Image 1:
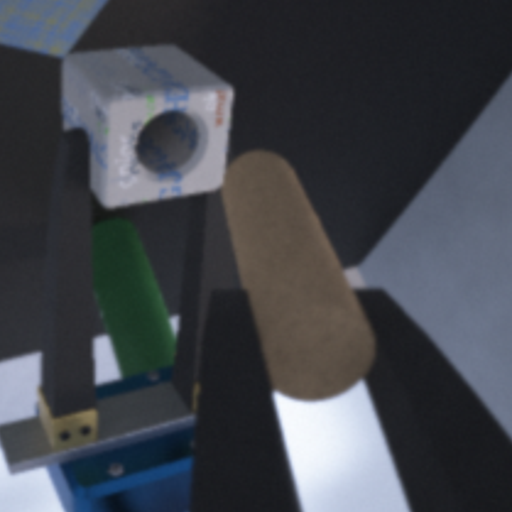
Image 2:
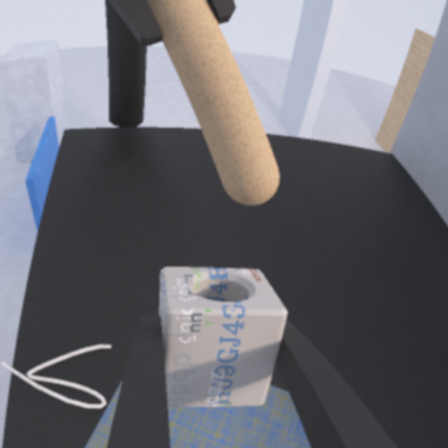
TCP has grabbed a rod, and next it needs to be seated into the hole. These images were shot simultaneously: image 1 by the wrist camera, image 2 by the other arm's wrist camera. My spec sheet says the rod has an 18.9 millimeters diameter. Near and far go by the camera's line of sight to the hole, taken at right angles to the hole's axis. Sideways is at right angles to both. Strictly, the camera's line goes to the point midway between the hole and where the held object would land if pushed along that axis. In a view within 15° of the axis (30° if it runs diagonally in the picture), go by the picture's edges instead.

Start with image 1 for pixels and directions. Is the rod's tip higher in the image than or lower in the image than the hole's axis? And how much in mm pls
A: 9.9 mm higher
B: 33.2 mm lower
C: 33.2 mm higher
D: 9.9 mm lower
A
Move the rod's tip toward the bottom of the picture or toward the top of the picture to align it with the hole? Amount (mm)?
Down, 9.9 mm
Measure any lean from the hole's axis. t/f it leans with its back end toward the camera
true
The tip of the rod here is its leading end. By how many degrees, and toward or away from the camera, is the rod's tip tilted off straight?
22 degrees, away from the camera.
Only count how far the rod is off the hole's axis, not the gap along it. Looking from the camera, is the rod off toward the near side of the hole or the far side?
Far side
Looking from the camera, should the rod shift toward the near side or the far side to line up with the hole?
Near side
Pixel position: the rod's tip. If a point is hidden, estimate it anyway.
(254, 175)
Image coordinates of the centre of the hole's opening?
(170, 145)
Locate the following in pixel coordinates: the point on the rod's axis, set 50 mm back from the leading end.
(286, 264)
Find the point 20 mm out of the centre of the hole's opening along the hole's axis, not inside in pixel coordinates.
(201, 176)
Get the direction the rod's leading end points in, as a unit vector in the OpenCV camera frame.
[-0.03, -0.45, 0.89]
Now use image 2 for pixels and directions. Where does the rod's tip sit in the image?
(259, 203)
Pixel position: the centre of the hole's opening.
(221, 285)
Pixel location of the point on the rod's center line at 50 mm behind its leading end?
(203, 60)
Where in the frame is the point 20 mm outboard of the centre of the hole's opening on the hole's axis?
(227, 229)
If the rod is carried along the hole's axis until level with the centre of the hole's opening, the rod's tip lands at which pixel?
(249, 282)
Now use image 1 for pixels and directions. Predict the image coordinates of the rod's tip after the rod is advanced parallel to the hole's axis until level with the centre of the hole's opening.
(205, 131)
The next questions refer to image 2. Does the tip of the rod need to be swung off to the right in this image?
No.
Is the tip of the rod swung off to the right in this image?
Yes.
